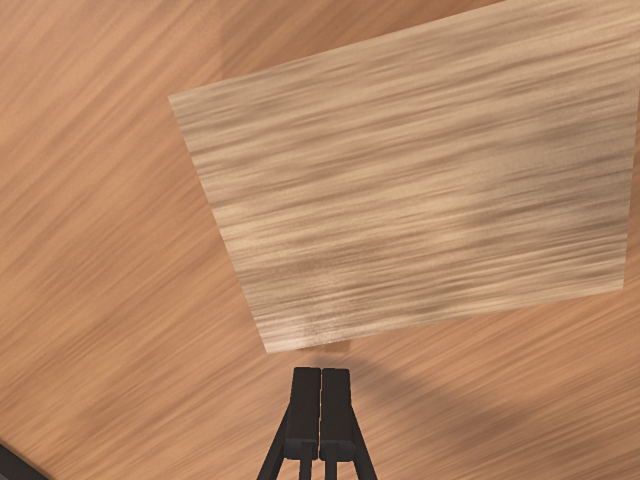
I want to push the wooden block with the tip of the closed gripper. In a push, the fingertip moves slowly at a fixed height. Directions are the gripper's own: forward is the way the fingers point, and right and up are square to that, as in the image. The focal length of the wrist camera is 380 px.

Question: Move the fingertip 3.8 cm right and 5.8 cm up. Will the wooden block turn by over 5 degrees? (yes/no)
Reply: yes

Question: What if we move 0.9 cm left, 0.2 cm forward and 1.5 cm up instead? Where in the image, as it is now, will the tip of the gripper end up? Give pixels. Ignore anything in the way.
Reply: (297, 338)

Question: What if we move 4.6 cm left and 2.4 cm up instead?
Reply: (187, 318)

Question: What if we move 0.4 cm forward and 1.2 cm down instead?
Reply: (320, 392)
